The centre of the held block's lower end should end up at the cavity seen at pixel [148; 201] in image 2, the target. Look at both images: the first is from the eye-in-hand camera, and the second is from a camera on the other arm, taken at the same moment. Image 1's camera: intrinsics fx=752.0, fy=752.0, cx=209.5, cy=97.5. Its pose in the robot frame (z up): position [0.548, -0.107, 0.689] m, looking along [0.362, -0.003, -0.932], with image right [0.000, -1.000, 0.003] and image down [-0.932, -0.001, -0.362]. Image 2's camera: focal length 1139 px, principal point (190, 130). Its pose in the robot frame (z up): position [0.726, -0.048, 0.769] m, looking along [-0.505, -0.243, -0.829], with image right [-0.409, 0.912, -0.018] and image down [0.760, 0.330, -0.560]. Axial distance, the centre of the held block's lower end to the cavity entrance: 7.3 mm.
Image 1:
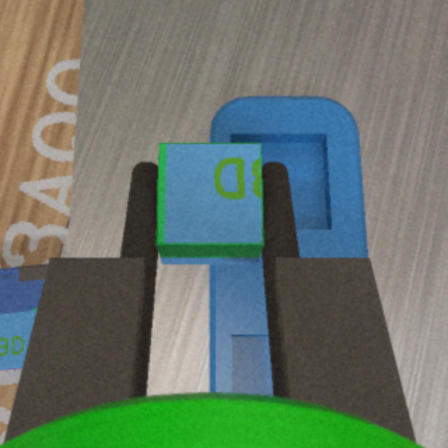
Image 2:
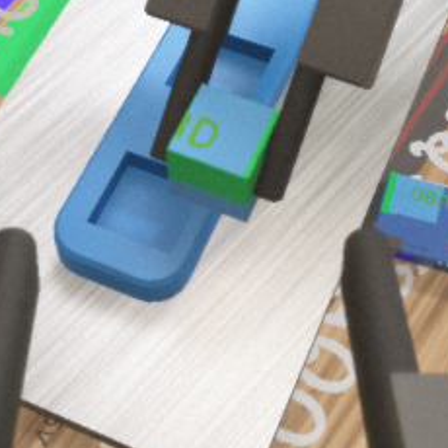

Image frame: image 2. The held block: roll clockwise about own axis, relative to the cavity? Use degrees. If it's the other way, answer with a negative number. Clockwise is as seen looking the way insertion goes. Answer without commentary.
0
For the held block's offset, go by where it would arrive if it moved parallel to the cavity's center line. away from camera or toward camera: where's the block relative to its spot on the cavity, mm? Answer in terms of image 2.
away from camera, 2.2 mm
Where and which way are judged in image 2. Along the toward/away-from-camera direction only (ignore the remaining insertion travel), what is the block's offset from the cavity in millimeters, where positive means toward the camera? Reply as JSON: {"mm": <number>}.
{"mm": -2.2}
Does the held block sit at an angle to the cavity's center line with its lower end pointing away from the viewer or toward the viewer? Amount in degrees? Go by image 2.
1 degree away
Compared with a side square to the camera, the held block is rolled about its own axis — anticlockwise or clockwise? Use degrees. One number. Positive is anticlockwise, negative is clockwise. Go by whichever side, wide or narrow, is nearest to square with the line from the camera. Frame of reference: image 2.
-23
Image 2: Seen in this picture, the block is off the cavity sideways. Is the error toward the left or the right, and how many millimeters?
Toward the right, 20.0 mm
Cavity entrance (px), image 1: (279, 180)
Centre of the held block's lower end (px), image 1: (209, 218)
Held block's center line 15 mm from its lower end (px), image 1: (209, 201)
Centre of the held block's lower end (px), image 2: (224, 175)
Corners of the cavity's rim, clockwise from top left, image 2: (126, 150), (208, 180), (170, 254), (86, 221)
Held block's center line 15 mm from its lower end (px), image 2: (224, 144)
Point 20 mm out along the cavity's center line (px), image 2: (144, 159)
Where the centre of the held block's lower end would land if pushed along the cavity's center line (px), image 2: (224, 190)
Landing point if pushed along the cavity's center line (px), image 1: (209, 224)
